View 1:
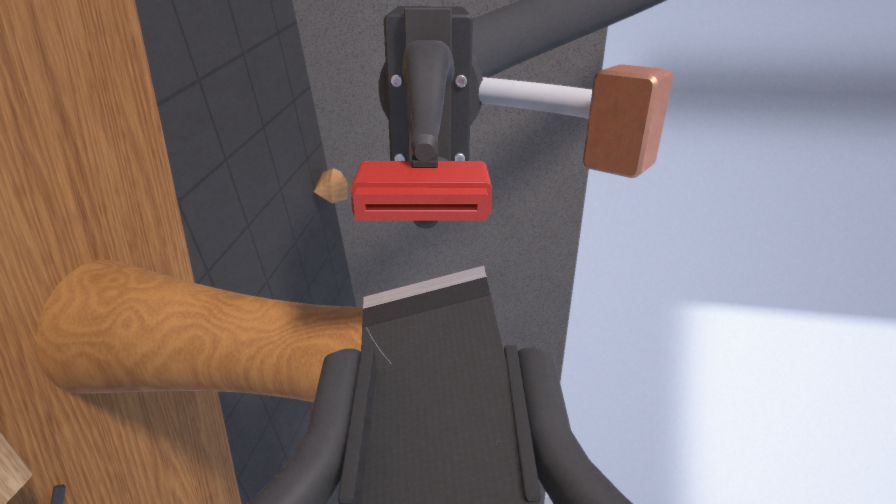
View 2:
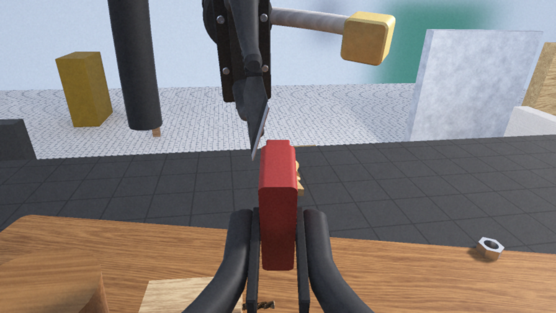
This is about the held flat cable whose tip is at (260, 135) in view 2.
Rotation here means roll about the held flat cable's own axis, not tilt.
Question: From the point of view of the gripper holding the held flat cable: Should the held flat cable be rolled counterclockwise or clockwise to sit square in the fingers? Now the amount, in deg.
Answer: 15° clockwise
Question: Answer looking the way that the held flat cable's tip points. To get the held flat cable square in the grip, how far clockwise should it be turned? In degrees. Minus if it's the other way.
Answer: 15
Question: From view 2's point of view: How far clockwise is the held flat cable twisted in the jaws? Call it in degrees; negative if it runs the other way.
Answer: 15
